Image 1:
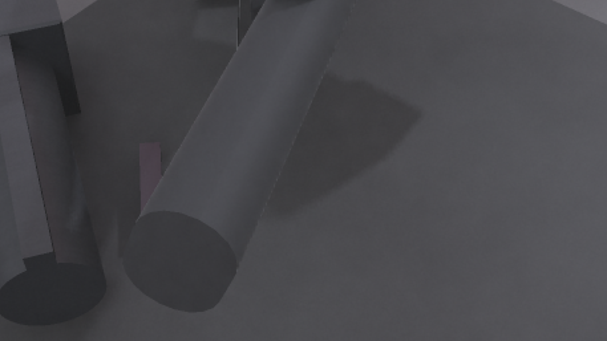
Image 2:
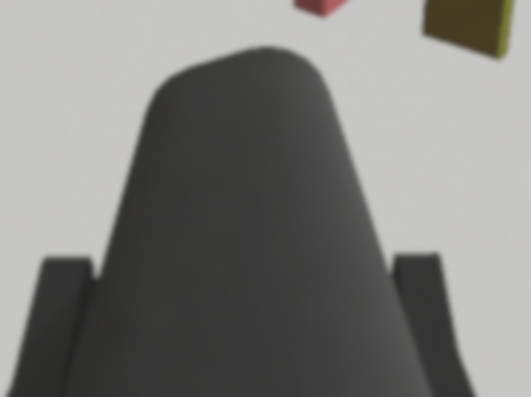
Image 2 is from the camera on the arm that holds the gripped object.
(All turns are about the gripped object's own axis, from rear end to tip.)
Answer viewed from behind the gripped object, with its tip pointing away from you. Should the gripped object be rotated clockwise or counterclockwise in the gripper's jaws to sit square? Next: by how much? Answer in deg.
clockwise, 17°
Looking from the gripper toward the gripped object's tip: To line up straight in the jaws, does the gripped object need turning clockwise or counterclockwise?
clockwise
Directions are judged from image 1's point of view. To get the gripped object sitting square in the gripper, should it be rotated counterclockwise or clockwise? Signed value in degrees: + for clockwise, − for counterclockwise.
-17
